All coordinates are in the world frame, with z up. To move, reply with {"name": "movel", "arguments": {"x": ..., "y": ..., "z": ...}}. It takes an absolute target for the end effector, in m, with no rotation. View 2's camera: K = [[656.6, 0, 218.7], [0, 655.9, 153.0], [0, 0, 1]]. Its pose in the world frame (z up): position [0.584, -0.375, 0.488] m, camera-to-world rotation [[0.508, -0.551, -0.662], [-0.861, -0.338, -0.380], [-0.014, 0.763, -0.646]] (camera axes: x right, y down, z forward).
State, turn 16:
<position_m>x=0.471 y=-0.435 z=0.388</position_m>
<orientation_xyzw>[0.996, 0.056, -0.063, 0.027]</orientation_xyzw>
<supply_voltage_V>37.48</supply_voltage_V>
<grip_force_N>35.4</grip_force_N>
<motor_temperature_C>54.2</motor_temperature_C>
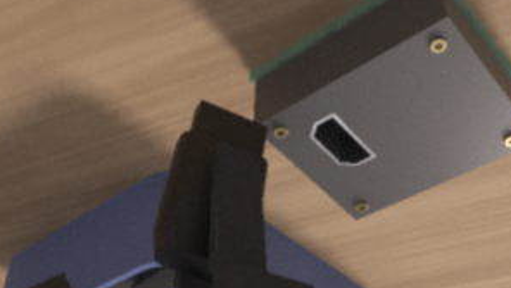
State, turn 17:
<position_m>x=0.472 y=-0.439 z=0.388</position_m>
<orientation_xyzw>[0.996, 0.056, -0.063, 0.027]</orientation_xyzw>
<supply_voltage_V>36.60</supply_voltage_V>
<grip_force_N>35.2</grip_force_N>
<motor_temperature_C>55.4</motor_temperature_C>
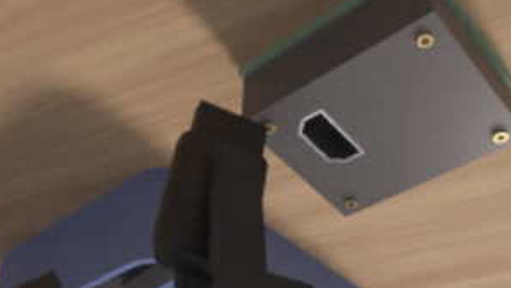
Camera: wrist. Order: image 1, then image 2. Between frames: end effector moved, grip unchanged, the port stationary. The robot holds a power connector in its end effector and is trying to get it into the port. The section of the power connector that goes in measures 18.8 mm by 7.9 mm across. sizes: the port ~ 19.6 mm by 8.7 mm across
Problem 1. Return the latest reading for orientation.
[0.996, 0.056, -0.063, 0.027]
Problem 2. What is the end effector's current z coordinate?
0.388 m
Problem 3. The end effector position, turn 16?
x=0.471 y=-0.435 z=0.388
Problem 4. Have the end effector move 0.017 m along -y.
{"name": "movel", "arguments": {"x": 0.472, "y": -0.456, "z": 0.388}}
